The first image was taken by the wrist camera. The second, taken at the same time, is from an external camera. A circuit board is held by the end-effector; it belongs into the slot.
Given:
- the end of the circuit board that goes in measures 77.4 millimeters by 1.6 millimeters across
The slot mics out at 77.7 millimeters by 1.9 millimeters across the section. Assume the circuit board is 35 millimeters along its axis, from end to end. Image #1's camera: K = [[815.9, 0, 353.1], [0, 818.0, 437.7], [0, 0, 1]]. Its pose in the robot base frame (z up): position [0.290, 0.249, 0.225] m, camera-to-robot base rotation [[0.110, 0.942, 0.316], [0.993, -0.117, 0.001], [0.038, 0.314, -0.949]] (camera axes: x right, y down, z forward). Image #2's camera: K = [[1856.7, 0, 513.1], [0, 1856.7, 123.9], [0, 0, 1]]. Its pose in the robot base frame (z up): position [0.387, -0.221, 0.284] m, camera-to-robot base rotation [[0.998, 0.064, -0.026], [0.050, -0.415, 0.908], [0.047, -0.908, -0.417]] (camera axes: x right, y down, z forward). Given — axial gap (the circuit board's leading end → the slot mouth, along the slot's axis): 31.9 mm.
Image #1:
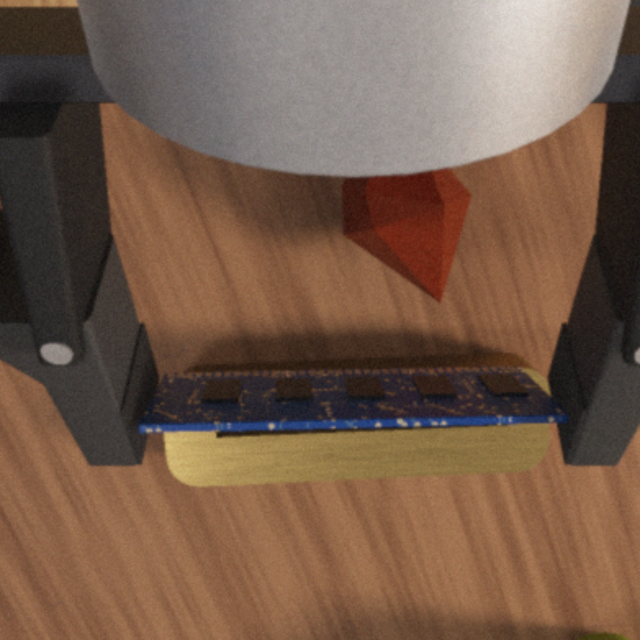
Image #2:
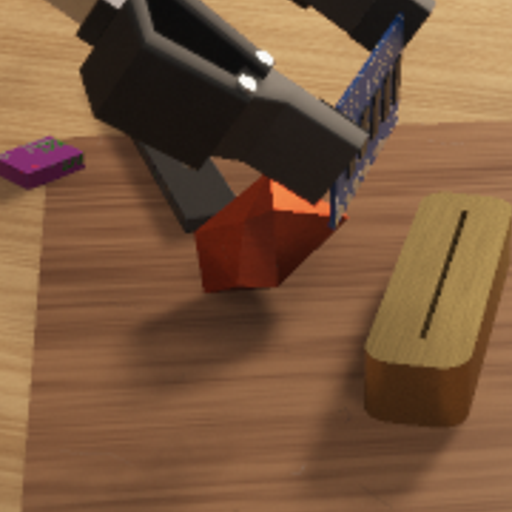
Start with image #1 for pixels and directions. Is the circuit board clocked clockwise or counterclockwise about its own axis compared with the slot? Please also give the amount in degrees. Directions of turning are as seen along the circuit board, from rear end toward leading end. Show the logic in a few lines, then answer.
Across its leading end, its midline runs from (173, 376) to (510, 369)
Matched to the slot, that would run from (174, 381) to (511, 364)
So it's rolled about 2° clockwise
=> Clockwise, 2°
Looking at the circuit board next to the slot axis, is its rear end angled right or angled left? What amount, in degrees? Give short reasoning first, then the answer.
Leading end at (344, 372)
30 mm back along its center line: (356, 415)
If it were straight, that would be at (349, 411)
The difference has a component of 6.8 px right
At about 5.42 px/mm, that's 6.8 / 5.42 = 1.3 mm
Its rear end leans asin(1.3 / 30) = 2° that way, so its leading end points left
=> Right, 2°
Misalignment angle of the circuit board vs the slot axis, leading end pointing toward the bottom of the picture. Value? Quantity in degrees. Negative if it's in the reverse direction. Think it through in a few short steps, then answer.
Leading end at (344, 372)
30 mm back along its center line: (356, 415)
If it were straight, that would be at (349, 411)
The difference has a component of 3.7 px toward the bottom of the picture
At about 5.22 px/mm, that's 3.7 / 5.22 = 0.7 mm
Its rear end leans asin(0.7 / 30) = 1° that way, so its leading end points toward the top of the picture
=> -1
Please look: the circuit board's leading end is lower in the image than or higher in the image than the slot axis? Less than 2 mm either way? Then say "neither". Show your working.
Leading end at (344, 372), slot at (362, 428)
Gap along the axis ≈ 31.9 mm
Pushed straight in, it lands at (341, 343)
Its miss has a component of 85.2 px toward the top of the picture
Scale that way ≈ 3.73 px/mm
Offset = 85.2 / 3.73 = 22.8 mm
=> Higher
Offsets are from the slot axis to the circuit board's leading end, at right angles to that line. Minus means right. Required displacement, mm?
-5.5 mm
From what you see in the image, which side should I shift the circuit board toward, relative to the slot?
The right
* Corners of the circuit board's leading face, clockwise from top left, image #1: (173, 372), (511, 366), (510, 373), (173, 379)
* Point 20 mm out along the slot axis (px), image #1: (366, 453)
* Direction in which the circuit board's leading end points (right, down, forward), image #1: [-0.08, -0.33, 0.94]
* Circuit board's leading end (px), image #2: (365, 171)
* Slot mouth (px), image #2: (445, 270)
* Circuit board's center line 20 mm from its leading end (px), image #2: (369, 106)
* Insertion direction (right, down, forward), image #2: [-0.05, 0.91, 0.42]
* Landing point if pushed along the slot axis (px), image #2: (364, 270)
